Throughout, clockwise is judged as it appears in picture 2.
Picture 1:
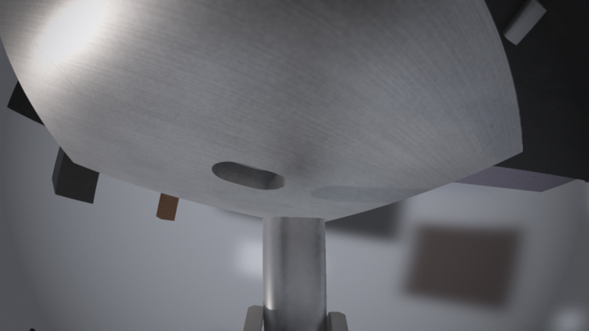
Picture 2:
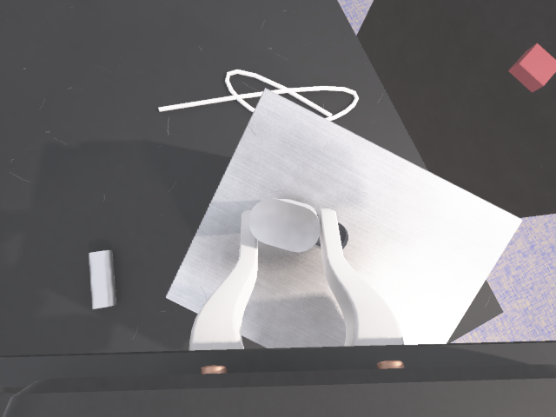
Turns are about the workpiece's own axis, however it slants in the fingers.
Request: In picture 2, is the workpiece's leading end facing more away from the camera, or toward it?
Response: away
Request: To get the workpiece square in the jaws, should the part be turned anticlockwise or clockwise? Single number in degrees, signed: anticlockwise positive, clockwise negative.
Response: 17
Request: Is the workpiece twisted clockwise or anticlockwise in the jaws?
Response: clockwise
